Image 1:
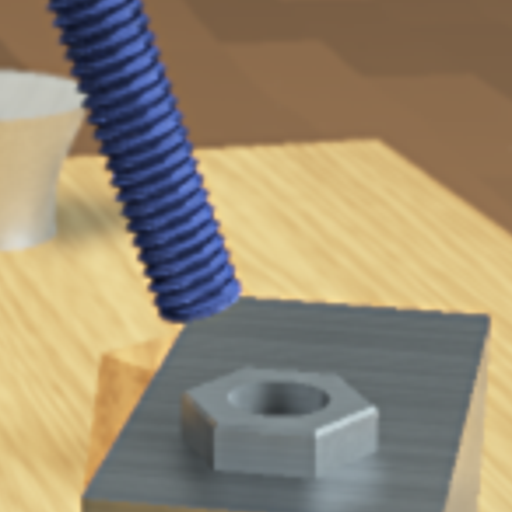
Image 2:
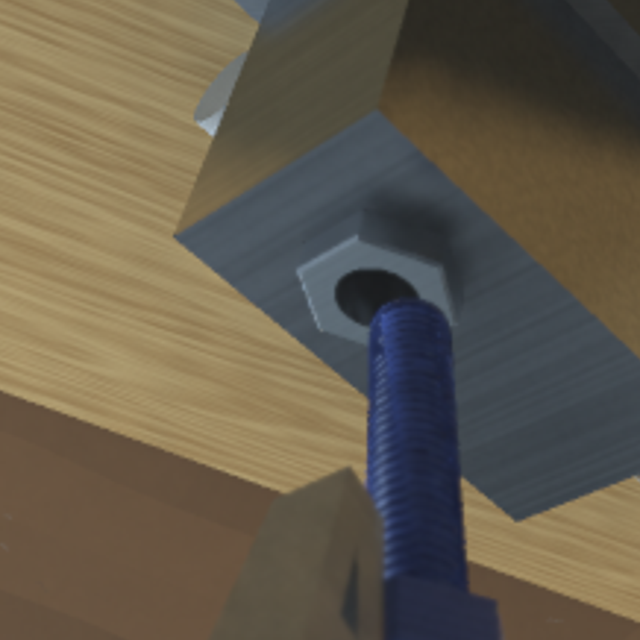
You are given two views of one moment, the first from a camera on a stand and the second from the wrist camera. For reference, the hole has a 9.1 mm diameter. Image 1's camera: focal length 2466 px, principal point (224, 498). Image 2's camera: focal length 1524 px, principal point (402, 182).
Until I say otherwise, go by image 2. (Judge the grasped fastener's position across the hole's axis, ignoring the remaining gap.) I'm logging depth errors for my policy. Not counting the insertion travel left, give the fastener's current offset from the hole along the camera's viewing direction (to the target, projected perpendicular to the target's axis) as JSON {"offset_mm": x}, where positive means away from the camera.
{"offset_mm": -6.0}
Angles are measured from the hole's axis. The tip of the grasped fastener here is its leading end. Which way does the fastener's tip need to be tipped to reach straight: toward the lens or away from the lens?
Toward the lens, by 18°.
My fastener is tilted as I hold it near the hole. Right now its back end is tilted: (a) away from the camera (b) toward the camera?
b
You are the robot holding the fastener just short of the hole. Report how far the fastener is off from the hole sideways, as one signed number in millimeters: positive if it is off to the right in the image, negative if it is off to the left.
+3.9 mm
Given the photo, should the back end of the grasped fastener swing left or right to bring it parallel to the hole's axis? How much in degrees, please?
left, 7°
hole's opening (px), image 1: (279, 398)
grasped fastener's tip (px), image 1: (200, 304)
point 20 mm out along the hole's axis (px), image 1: (286, 179)
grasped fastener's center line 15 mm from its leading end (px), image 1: (145, 147)
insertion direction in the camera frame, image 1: [-0.02, 0.92, 0.39]
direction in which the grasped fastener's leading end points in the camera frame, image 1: [0.31, 0.86, 0.40]
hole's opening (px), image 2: (377, 299)
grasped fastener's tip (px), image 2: (410, 331)
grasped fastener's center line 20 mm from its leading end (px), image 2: (413, 455)
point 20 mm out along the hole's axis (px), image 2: (338, 454)
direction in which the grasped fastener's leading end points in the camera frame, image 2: [-0.01, -0.43, 0.90]
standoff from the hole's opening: 8.4 mm
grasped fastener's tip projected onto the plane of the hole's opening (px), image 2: (424, 269)
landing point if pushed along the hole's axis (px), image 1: (199, 394)
